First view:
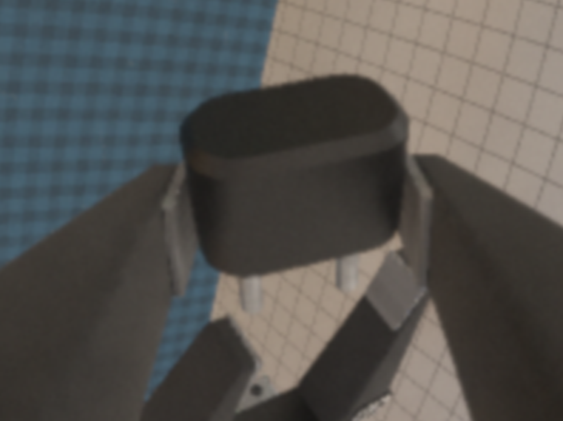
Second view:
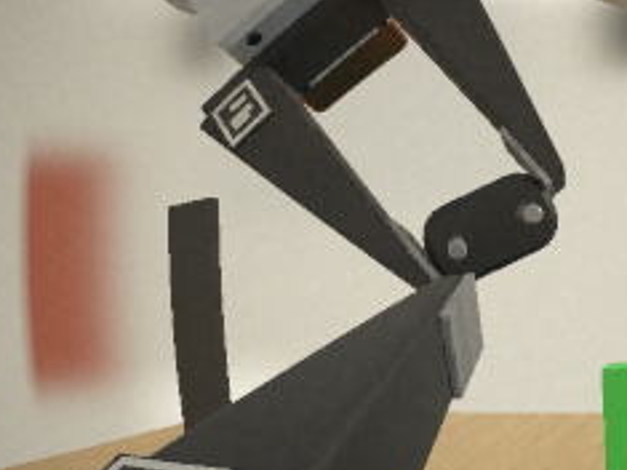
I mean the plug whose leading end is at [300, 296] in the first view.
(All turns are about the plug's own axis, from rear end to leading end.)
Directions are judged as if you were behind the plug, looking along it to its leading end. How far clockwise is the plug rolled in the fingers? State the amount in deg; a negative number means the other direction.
-15
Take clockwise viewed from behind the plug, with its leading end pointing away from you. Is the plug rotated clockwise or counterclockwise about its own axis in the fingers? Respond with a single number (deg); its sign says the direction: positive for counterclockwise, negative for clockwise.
+15
